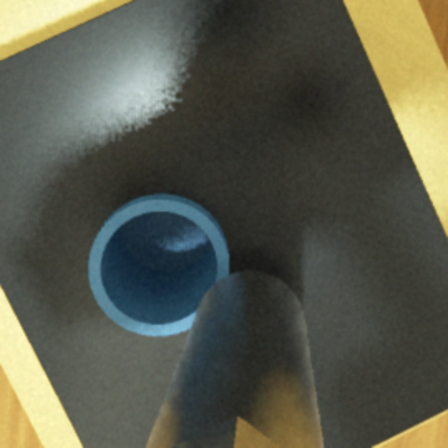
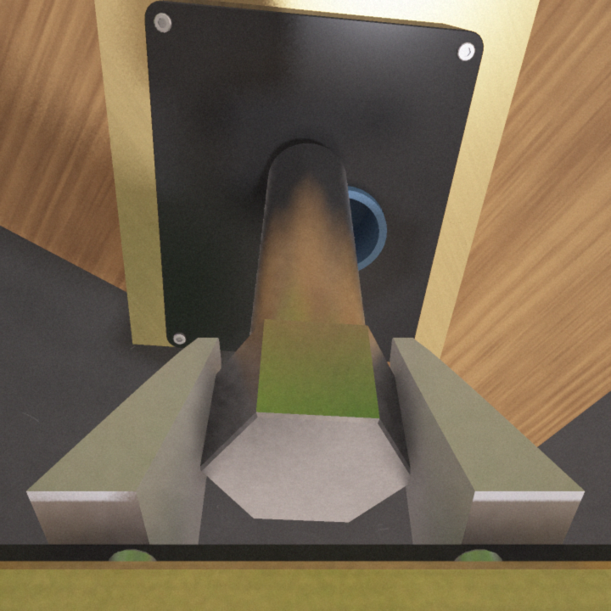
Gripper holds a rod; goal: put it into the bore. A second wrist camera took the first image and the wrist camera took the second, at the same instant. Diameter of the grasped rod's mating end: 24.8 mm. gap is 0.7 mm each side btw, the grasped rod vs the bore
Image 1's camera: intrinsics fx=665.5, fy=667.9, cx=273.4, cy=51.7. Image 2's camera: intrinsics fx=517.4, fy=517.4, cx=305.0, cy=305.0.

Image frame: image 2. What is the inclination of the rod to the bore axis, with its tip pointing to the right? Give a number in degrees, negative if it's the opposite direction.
1
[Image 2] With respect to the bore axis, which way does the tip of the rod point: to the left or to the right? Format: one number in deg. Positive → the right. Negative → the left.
1
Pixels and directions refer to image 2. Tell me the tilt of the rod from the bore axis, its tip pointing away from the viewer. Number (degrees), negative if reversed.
-9
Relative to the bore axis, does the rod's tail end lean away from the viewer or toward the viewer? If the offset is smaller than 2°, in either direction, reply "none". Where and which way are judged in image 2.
away
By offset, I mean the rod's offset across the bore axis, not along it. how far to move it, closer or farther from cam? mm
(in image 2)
farther, 21.9 mm
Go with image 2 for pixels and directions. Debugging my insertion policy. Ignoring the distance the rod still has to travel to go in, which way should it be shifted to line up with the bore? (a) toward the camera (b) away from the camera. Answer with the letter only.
b
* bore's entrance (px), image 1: (159, 268)
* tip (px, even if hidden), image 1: (250, 324)
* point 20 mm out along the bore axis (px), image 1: (150, 307)
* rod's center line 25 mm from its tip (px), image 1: (245, 368)
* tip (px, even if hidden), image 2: (307, 177)
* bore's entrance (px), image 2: (341, 234)
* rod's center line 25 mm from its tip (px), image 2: (307, 219)
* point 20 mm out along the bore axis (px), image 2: (344, 260)
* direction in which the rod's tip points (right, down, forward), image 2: [0.00, -0.66, 0.75]
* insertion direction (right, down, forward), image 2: [0.00, -0.53, 0.85]
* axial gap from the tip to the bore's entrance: 3.3 mm
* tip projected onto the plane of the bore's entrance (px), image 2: (307, 174)
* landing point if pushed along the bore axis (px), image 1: (249, 318)
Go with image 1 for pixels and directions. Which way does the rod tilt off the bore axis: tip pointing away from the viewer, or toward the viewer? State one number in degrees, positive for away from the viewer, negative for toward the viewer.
8
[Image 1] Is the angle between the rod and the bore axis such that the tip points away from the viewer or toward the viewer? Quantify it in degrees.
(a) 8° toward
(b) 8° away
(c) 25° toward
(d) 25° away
b
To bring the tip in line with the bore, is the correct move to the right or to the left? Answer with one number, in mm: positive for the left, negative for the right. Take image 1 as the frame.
21.1
